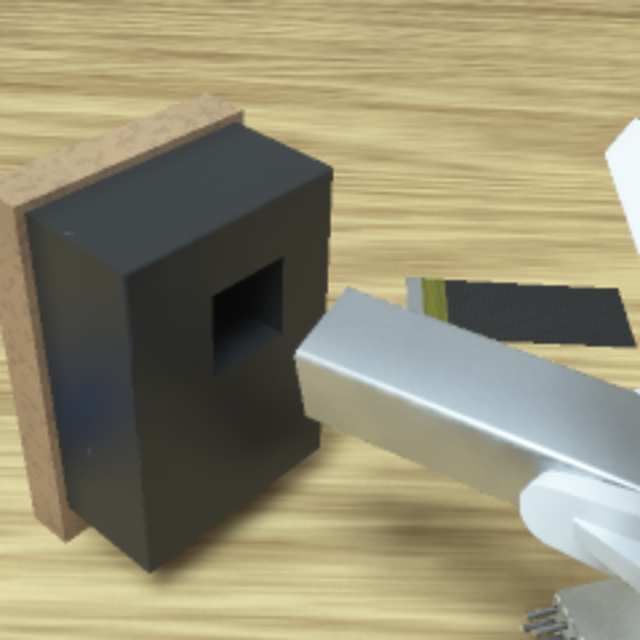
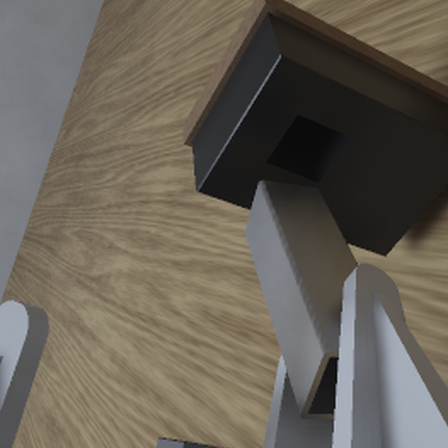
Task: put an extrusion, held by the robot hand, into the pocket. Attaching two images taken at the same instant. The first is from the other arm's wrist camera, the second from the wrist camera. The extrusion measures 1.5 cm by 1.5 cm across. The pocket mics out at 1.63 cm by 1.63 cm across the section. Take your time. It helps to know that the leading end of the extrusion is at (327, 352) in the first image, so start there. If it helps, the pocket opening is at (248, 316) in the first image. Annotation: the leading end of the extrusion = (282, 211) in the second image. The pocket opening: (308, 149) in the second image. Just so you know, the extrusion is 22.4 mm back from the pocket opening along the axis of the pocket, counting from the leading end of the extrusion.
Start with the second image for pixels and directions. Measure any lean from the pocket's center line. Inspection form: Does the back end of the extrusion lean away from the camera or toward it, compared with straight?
The back end leans 8° toward the camera.
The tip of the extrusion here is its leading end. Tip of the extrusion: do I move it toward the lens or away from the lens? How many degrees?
Toward the lens, 8°
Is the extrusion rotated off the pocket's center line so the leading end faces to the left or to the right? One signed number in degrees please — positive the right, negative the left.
-6
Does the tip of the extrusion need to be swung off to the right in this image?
Yes.
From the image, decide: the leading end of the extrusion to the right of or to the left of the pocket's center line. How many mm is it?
10.1 mm left
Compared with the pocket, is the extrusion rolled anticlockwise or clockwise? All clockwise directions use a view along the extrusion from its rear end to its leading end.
Anticlockwise
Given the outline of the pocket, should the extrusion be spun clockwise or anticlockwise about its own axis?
Clockwise
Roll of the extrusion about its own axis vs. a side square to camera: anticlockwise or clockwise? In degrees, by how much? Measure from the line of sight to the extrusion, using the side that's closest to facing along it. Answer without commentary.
34 deg clockwise
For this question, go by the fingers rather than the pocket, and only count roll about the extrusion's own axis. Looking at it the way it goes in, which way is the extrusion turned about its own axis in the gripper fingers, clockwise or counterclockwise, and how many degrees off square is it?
14° counterclockwise
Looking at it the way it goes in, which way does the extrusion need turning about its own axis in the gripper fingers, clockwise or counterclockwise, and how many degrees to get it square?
14° clockwise
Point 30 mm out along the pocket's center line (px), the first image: (388, 399)
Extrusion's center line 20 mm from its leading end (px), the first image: (449, 400)
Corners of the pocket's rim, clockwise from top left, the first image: (211, 296), (283, 256), (282, 334), (213, 376)
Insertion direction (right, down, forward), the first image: [-0.75, -0.42, 0.50]
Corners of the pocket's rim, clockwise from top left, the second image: (297, 114), (350, 137), (317, 182), (265, 162)
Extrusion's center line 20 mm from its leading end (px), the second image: (301, 260)
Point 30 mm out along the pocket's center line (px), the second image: (331, 226)
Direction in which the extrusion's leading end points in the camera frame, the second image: [-0.26, -0.52, 0.82]
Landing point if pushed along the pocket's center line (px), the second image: (269, 155)
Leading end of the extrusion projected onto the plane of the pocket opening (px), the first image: (221, 289)
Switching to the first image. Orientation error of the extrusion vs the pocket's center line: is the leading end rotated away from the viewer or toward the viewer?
Toward
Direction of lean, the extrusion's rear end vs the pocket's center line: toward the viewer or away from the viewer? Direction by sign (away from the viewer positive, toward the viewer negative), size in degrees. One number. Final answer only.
6
